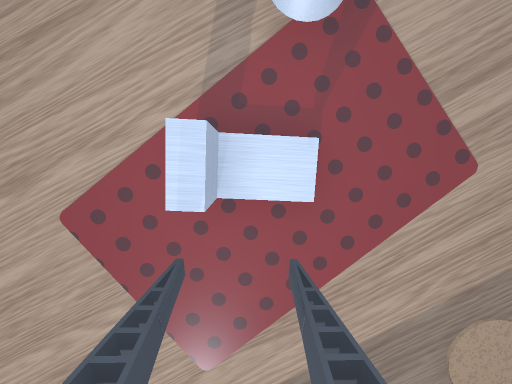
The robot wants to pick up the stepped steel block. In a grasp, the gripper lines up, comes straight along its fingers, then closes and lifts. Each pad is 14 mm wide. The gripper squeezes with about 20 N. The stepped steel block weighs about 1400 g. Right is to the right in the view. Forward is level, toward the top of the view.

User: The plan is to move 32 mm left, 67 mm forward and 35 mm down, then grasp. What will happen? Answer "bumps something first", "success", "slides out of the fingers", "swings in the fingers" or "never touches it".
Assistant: success

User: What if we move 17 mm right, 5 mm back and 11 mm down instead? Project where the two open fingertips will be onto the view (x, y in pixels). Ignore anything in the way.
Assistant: (213, 265) and (309, 266)

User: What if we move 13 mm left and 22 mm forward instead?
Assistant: (162, 235) and (269, 235)
